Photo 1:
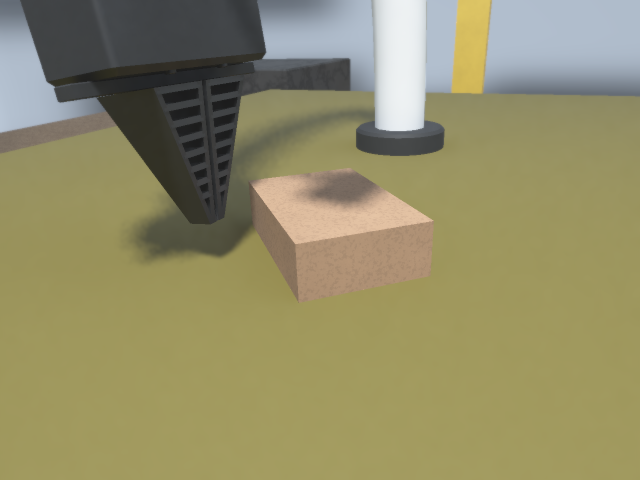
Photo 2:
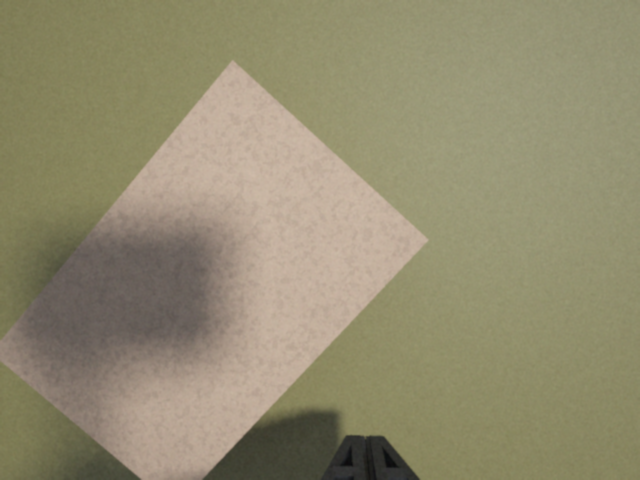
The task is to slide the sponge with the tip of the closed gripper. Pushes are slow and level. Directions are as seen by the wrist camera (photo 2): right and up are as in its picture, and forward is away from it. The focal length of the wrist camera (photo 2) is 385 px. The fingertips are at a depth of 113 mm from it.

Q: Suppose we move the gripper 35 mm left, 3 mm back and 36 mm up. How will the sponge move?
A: It slides along with almost no turn.

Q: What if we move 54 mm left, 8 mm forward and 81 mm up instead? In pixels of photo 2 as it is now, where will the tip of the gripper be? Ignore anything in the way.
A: [191, 183]
